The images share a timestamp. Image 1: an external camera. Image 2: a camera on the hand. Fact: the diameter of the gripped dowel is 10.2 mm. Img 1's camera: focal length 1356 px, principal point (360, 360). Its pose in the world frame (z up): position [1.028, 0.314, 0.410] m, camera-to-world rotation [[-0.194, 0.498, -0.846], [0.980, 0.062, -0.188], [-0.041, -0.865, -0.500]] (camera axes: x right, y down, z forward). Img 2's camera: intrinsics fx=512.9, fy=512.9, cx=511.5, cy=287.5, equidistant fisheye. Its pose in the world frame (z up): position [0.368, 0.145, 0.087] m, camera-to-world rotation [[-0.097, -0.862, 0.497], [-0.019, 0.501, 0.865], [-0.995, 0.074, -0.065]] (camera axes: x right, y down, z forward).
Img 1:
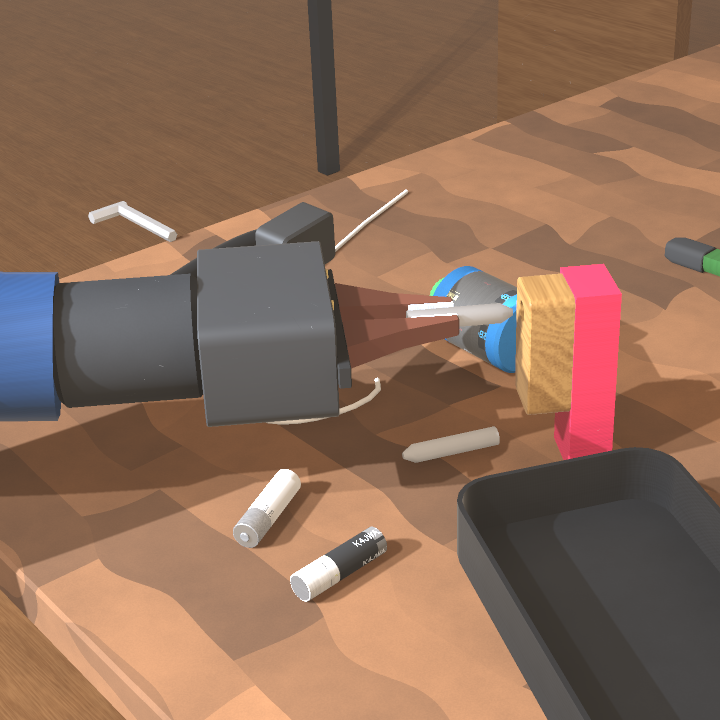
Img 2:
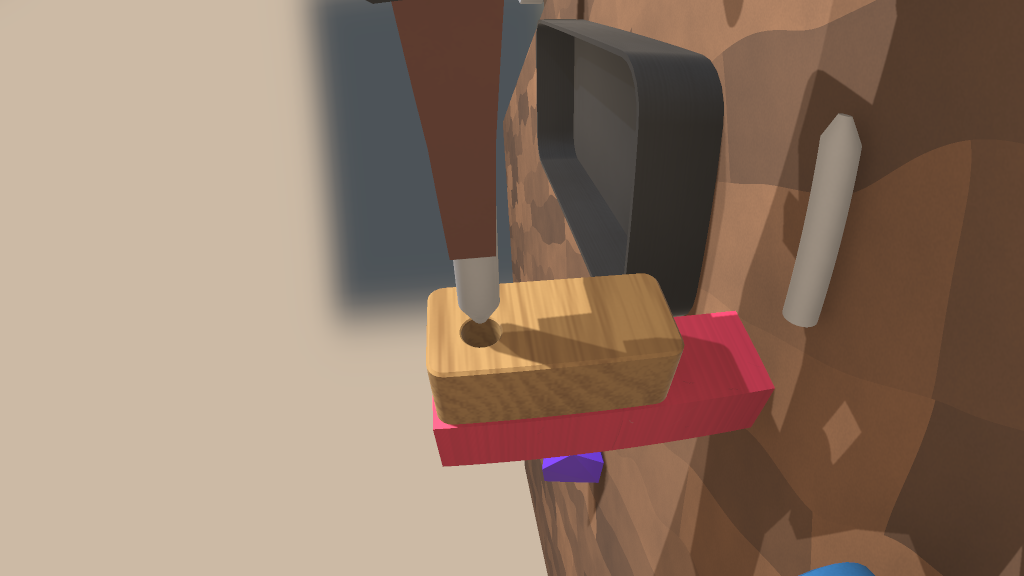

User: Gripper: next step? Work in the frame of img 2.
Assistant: It's lined up and straight, so push it straight in.
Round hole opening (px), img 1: (521, 311)
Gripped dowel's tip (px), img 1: (512, 312)
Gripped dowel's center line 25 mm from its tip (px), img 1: (463, 316)
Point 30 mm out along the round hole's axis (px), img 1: (462, 316)
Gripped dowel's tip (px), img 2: (480, 318)
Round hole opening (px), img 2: (481, 331)
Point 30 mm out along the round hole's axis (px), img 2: (474, 238)
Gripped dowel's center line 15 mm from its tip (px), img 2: (476, 273)
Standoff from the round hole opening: 4.8 mm
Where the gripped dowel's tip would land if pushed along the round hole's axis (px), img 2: (481, 331)
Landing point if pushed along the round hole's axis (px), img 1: (521, 311)
